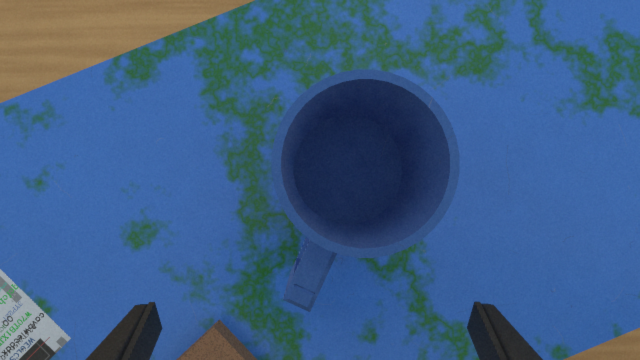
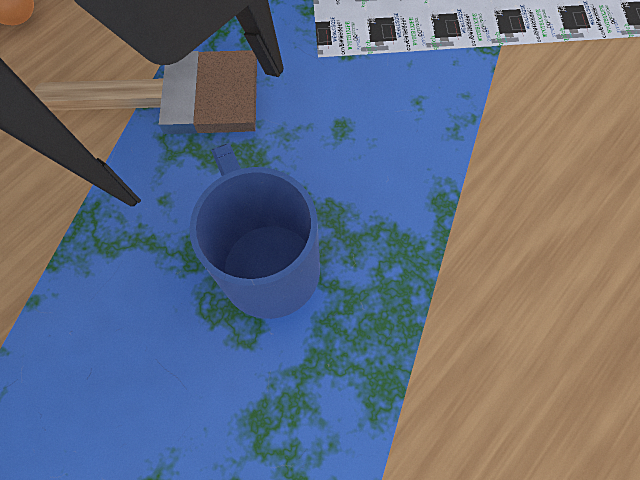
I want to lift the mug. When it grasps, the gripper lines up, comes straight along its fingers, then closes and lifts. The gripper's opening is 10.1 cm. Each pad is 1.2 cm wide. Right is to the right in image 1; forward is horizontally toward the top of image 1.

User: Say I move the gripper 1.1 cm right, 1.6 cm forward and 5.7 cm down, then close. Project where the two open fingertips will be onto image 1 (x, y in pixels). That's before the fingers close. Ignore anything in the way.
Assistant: (230, 239) and (444, 239)

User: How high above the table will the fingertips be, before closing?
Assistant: 4.1 cm

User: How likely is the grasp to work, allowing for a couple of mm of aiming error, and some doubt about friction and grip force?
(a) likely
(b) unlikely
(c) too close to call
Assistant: a

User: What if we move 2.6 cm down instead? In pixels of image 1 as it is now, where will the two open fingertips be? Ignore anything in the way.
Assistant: (186, 291) and (443, 291)

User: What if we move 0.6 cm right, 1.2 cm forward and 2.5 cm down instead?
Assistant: (199, 262) and (459, 262)
